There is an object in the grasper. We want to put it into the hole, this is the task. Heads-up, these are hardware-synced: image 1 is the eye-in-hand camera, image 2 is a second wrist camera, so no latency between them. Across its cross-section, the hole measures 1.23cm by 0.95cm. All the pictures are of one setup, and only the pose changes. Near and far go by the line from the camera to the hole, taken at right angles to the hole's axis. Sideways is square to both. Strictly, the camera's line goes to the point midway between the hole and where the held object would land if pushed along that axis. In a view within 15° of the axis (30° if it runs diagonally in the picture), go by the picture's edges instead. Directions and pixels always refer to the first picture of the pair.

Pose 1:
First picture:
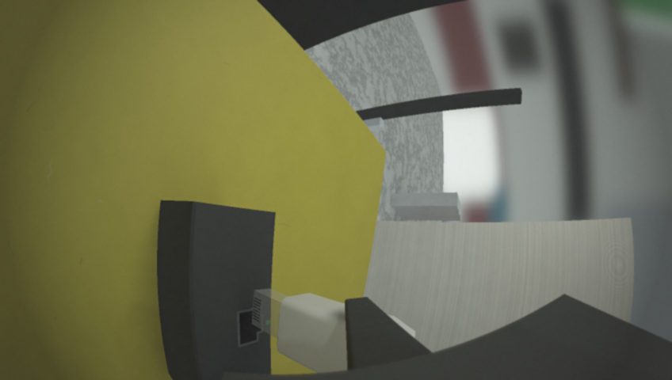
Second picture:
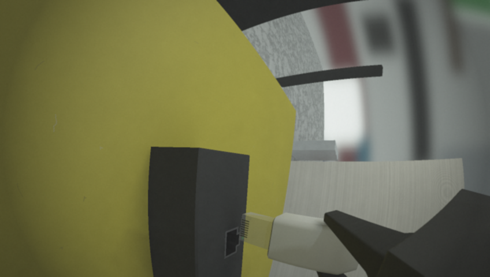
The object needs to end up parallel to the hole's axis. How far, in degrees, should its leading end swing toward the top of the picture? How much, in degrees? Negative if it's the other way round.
-1

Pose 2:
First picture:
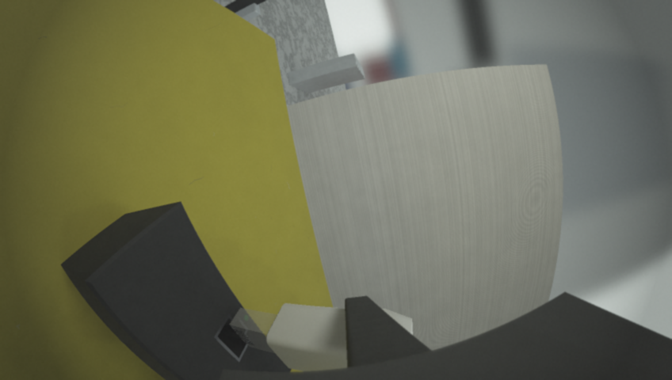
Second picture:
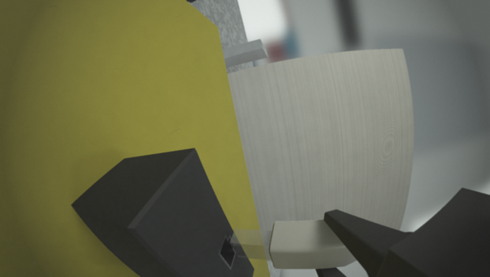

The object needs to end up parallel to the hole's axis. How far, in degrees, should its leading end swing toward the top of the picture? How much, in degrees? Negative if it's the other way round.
-3

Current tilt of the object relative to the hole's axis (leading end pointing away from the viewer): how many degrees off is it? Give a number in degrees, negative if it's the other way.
+1

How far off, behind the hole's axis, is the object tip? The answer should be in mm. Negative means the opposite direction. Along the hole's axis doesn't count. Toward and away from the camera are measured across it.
0

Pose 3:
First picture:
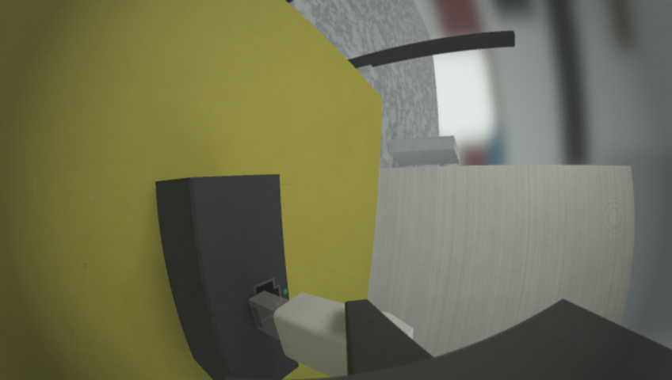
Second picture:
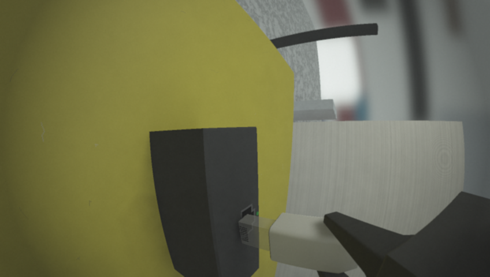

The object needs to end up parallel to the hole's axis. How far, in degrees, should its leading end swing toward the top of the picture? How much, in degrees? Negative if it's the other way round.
+2

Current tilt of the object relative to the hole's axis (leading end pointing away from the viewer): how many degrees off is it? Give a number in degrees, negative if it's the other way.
+1

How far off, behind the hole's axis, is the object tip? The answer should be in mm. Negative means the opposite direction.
-2

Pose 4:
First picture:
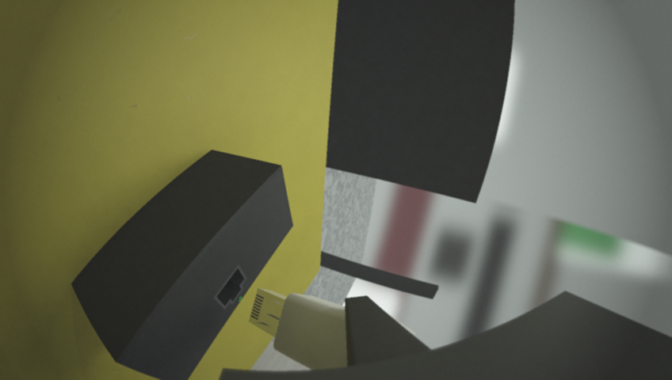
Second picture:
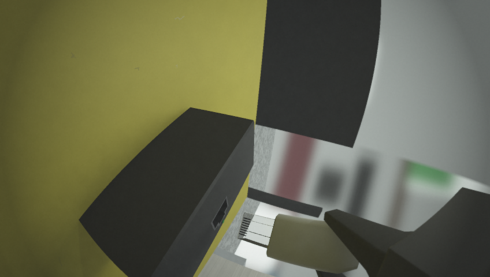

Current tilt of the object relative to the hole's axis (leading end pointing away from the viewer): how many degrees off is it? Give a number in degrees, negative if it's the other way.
+21

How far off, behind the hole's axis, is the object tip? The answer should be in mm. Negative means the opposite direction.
+3

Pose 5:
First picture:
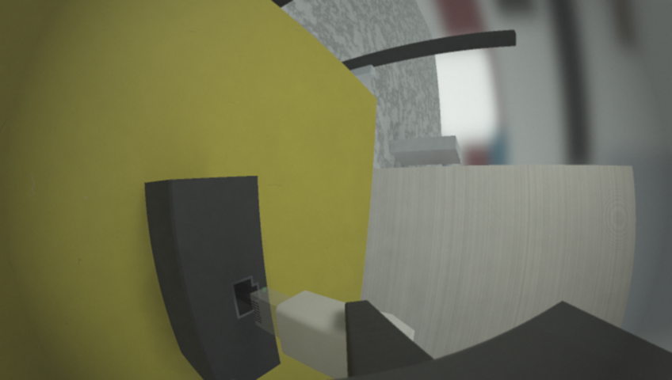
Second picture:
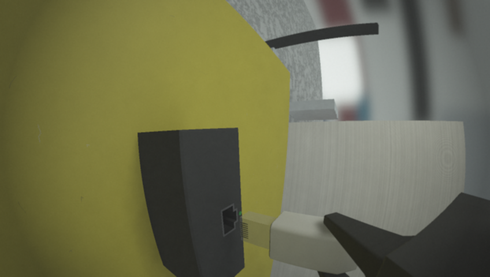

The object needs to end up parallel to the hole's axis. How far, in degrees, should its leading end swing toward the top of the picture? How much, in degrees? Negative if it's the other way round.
0

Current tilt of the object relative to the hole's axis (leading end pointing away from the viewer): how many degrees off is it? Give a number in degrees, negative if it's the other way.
0

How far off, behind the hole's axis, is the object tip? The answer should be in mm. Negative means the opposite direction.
0
